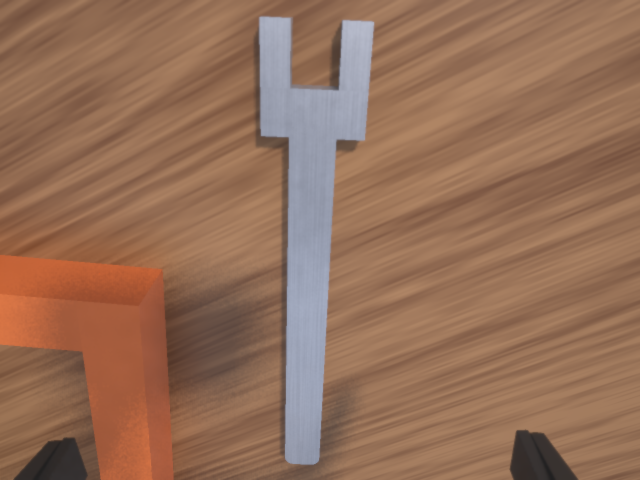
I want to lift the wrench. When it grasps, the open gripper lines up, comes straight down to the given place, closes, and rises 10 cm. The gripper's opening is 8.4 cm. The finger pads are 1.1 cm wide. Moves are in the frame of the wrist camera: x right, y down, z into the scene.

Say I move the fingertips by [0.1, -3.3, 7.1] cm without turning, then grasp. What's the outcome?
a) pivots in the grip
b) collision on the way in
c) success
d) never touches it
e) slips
c
